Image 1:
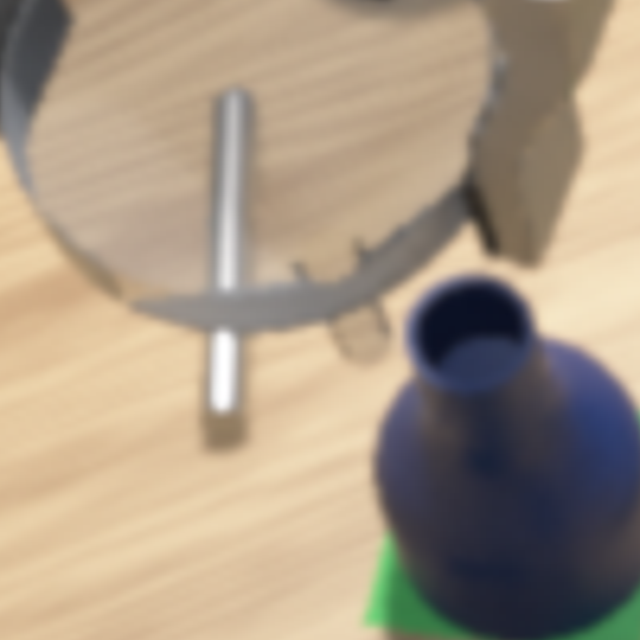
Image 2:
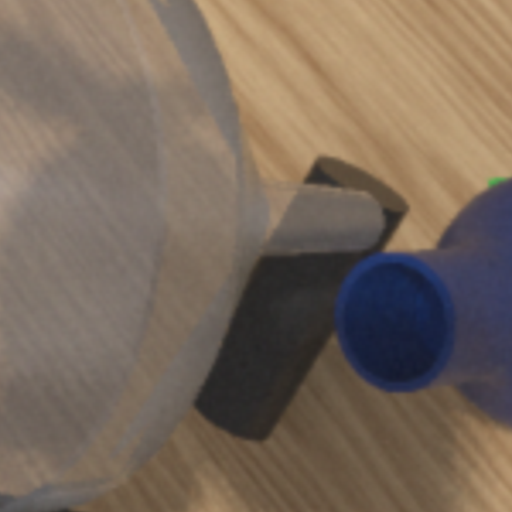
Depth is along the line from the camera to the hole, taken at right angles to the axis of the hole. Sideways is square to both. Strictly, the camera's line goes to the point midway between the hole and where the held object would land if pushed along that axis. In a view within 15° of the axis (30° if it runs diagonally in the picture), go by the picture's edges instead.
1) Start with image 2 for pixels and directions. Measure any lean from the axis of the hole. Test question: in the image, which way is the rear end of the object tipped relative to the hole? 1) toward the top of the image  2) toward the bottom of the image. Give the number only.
1
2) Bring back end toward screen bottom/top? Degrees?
Toward screen bottom, 2°
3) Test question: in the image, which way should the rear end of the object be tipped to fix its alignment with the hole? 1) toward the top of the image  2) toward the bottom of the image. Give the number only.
2
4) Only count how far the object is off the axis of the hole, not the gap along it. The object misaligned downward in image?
No
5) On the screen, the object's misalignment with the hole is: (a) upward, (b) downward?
(a) upward
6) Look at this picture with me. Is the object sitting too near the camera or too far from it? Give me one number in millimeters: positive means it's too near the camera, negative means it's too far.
-4 mm
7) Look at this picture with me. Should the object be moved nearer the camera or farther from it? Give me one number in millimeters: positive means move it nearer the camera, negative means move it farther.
+4 mm
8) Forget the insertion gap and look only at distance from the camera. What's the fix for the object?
Move it toward the camera.
